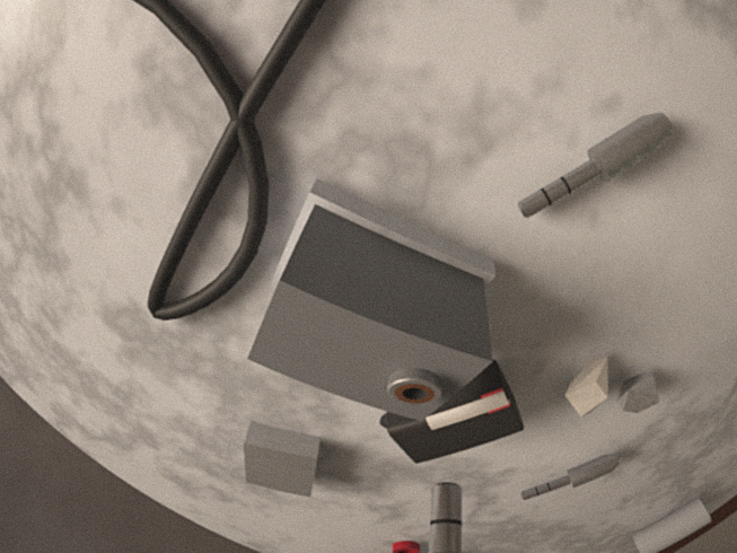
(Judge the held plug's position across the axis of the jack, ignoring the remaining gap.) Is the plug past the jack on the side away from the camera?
No
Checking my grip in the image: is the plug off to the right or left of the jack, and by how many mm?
Right, 8.6 mm
